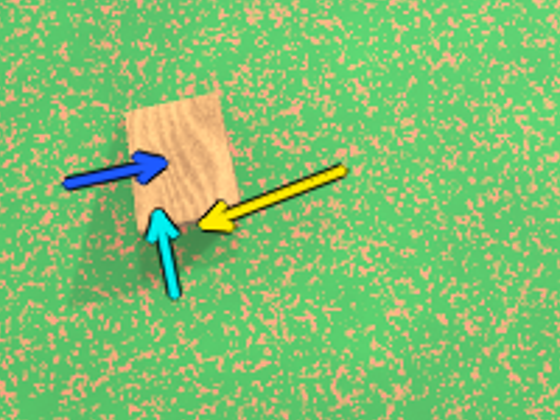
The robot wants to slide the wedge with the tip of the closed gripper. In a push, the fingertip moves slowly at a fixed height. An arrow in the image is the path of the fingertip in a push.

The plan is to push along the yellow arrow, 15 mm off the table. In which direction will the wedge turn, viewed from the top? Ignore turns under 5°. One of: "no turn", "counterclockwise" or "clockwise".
clockwise
